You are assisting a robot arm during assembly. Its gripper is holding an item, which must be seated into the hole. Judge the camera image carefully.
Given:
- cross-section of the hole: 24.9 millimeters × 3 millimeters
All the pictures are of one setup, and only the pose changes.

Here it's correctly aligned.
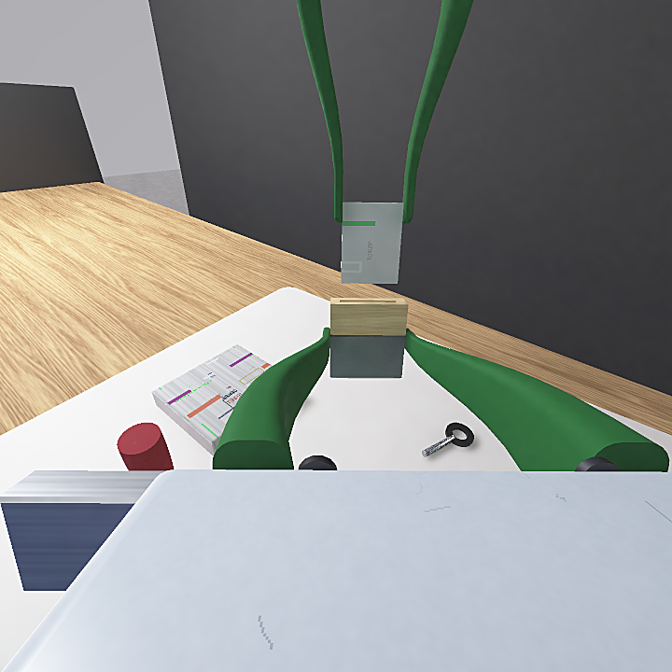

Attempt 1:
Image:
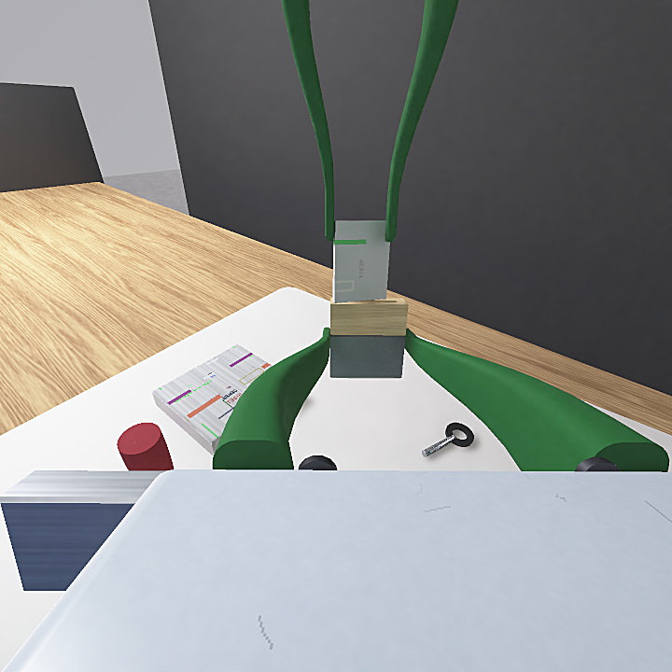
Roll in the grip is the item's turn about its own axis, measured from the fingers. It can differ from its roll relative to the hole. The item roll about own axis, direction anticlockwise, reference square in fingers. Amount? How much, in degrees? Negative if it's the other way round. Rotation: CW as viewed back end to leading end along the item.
20
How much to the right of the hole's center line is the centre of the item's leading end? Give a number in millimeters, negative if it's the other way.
-3.5
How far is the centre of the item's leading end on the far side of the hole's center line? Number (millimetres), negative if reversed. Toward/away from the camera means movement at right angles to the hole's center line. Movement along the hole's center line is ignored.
-3.8
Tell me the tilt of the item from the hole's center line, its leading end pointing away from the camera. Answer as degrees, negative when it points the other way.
0
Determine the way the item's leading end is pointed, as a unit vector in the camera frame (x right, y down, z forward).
[-0.01, 0.94, 0.35]
